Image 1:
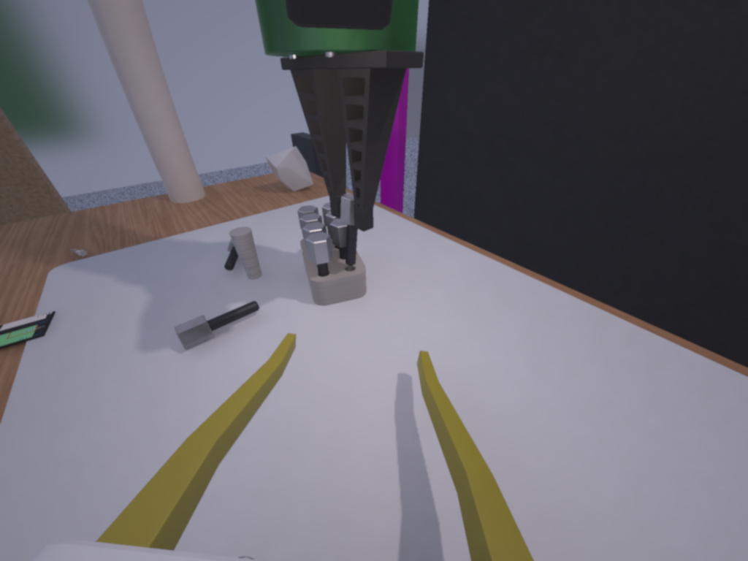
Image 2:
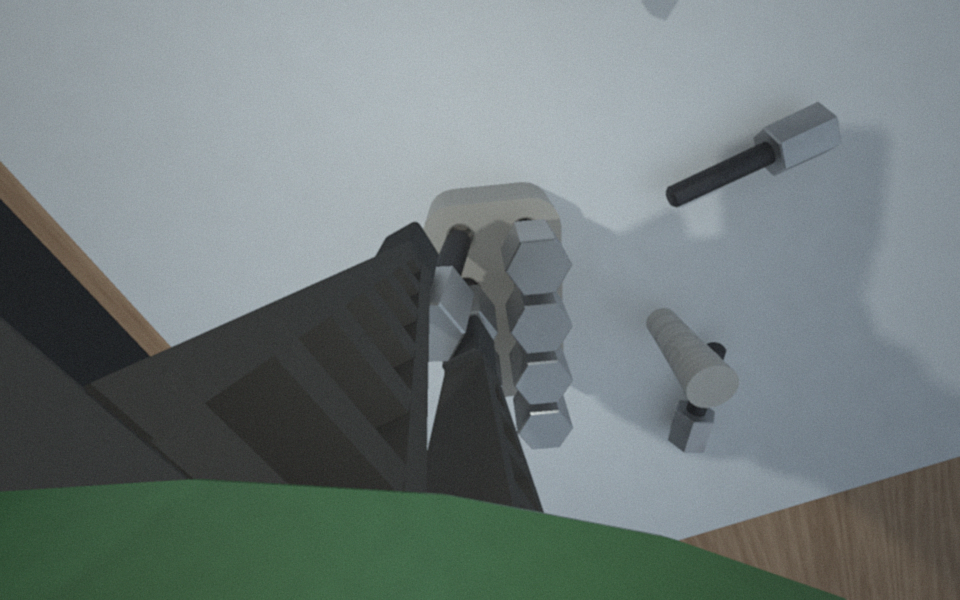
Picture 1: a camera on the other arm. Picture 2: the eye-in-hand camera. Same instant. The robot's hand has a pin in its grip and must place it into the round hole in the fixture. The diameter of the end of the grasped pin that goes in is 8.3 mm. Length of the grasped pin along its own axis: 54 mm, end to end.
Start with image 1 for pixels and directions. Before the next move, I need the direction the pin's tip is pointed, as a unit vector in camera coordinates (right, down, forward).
[-0.09, 0.86, 0.51]
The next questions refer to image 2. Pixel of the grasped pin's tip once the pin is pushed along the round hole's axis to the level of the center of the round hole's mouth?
[459, 236]
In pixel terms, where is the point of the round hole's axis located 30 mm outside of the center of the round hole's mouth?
[458, 273]
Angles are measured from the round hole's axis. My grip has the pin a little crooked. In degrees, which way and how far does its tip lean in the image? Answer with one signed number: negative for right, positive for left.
-6.8°
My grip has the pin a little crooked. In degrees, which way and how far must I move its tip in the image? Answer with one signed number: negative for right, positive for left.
6.8°
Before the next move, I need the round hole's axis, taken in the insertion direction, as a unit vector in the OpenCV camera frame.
[-0.02, -0.45, 0.89]
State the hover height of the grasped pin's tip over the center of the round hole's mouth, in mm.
4.0
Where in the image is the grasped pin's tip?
[458, 240]
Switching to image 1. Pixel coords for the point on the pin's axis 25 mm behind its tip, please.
[351, 234]
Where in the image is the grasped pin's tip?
[350, 264]
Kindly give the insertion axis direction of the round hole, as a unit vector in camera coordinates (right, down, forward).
[0.02, 0.81, 0.59]
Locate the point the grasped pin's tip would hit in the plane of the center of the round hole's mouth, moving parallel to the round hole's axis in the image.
[350, 268]
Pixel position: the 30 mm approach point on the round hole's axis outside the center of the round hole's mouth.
[347, 234]
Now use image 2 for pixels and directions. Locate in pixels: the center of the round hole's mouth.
[460, 237]
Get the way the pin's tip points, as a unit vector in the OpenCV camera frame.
[0.10, -0.50, 0.86]
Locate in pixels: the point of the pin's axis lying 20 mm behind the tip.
[448, 267]
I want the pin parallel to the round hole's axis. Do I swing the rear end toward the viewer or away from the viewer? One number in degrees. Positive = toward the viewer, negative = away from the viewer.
4.4
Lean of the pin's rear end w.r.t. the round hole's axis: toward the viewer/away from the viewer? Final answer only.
away
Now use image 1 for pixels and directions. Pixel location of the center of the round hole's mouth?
[350, 268]
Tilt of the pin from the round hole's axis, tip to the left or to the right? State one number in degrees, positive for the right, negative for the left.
-6.6
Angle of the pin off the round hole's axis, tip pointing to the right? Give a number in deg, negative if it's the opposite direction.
-6.6
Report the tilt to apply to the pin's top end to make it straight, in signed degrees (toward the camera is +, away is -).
+4.6°
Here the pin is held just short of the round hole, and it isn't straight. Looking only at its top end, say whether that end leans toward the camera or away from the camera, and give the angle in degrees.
Away from the camera, 4.6°
